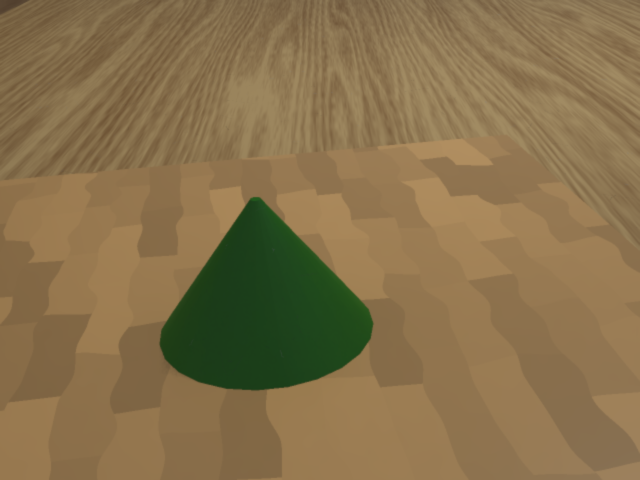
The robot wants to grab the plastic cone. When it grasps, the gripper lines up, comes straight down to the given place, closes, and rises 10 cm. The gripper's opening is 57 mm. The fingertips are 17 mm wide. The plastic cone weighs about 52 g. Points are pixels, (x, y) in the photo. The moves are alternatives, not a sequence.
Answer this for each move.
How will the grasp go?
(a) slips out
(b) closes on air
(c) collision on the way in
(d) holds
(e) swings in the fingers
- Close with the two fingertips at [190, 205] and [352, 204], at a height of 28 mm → b
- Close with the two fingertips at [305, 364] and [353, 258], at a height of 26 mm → b
